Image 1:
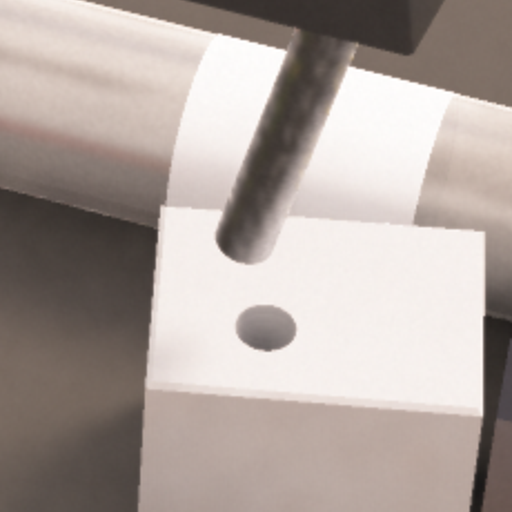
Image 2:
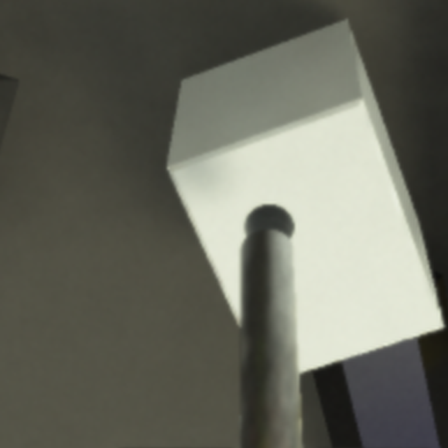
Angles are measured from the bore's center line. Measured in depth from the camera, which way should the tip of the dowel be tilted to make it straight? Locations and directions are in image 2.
Away from the camera

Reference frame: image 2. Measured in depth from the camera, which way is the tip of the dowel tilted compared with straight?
Toward the camera

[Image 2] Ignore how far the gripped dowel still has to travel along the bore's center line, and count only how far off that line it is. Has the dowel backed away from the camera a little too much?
No

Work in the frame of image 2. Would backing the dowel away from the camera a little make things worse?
No

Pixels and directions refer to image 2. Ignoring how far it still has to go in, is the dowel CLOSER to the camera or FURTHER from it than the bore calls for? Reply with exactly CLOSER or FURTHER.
CLOSER
